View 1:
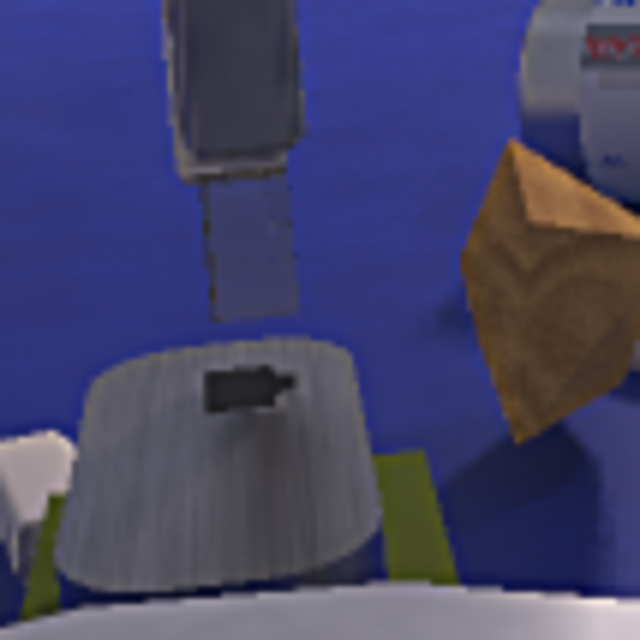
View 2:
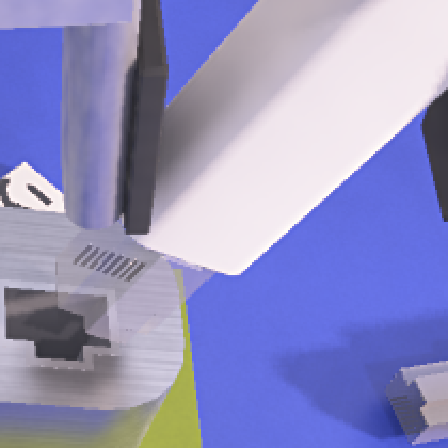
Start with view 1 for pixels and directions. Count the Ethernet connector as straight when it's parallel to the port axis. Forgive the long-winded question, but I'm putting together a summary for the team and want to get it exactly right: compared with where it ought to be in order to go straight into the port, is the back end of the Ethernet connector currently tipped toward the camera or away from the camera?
Away

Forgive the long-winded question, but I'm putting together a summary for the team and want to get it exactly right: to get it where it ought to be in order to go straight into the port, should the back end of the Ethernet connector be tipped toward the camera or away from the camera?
Toward

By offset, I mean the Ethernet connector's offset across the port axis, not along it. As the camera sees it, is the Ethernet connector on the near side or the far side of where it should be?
the far side

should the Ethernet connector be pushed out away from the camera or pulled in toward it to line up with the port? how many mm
pulled in toward the camera, 3.5 mm

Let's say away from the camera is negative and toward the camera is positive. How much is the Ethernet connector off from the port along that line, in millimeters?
-3.5 mm

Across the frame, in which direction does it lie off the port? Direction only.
right

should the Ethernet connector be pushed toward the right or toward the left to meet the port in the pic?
toward the left

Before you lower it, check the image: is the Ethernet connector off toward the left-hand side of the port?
No
